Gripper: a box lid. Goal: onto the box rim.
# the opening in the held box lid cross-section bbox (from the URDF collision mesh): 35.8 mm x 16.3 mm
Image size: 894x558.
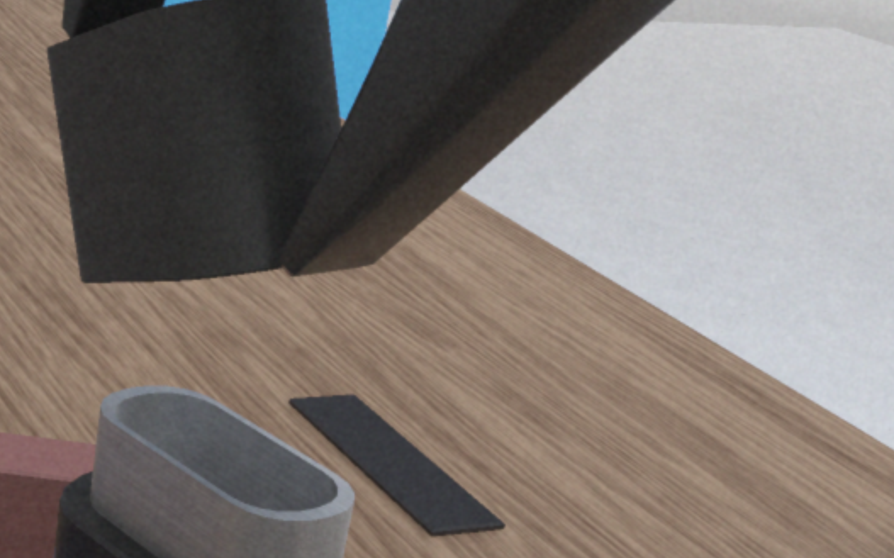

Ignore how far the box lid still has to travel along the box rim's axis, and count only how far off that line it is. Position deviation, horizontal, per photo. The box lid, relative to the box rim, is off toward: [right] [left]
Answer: Left
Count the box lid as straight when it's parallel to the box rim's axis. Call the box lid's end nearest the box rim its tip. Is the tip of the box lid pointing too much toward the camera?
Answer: Yes
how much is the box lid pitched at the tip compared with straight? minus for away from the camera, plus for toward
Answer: +15.4°
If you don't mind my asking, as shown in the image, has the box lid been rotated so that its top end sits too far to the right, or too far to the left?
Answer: Its top end sits 15.9° too far to the left.
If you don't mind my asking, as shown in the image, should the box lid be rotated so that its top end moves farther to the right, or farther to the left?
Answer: Its top end should move 15.9° farther to the right.
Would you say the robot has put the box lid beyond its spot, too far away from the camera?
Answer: Yes
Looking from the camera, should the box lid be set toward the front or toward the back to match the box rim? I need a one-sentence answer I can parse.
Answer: It should be set toward the front.
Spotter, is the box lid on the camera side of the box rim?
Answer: No
